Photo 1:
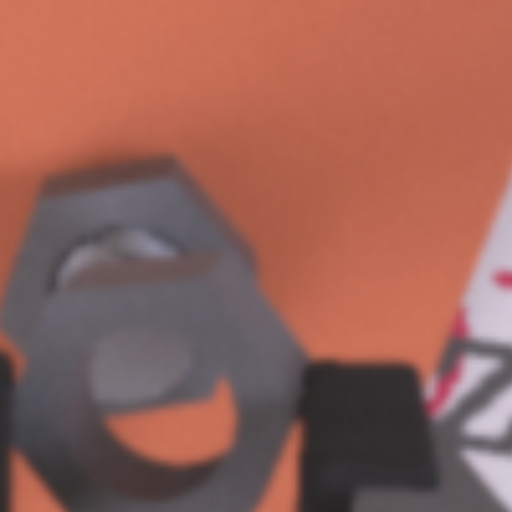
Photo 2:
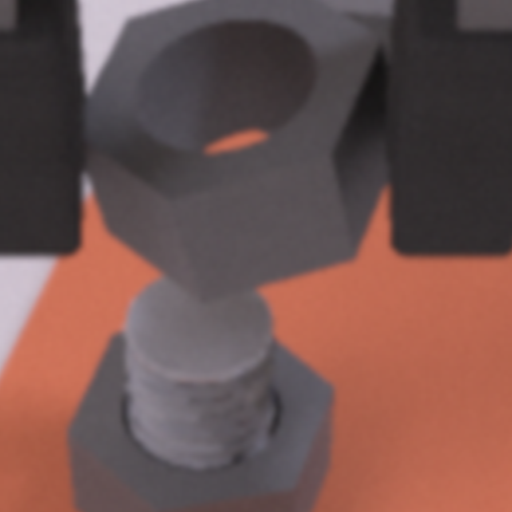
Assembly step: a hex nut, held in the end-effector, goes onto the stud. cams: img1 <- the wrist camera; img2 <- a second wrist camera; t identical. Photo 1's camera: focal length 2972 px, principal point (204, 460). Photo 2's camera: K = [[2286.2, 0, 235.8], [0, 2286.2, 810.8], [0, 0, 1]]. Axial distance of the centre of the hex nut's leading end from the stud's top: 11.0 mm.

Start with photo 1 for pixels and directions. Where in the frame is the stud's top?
(123, 333)
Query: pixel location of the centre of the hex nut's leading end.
(175, 380)
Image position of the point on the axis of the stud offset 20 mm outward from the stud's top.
(115, 419)
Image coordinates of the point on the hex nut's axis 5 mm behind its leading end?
(158, 400)
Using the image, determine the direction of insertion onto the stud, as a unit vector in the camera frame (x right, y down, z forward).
[0.00, -0.30, 0.95]
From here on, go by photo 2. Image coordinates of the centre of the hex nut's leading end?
(254, 193)
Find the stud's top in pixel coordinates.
(199, 320)
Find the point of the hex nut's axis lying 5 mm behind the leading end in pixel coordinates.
(237, 130)
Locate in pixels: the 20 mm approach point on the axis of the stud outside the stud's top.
(193, 74)
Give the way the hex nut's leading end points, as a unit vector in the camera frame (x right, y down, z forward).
[0.20, 0.51, 0.84]
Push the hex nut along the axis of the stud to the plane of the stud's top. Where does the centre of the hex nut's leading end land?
(253, 320)
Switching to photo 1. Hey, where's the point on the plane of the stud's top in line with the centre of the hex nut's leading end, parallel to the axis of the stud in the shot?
(176, 335)
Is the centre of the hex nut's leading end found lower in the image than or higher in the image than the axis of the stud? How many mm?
lower, 0.1 mm
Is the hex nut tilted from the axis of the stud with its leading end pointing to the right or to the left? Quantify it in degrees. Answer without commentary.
right, 12 degrees
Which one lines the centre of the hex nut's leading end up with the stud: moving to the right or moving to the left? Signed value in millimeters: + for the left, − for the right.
3.5
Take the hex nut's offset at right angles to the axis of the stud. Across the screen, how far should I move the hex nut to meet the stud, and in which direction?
3.5 mm to the left
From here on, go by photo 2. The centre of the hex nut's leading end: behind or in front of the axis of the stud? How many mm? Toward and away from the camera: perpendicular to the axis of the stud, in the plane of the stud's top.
0.0 mm
